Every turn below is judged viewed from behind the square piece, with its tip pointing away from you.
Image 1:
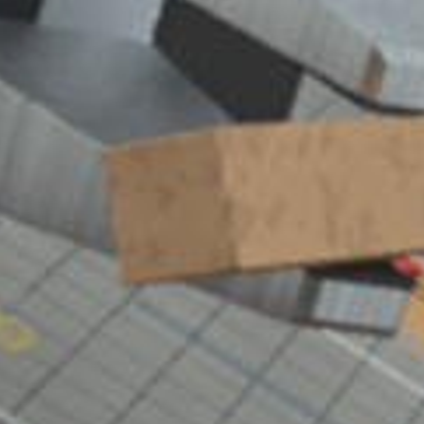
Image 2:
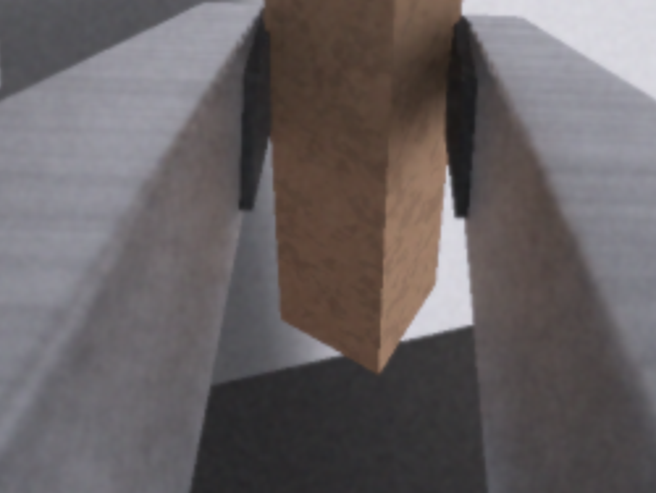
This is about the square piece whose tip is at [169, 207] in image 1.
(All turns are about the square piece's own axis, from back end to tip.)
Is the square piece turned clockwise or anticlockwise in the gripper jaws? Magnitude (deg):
clockwise, 29°
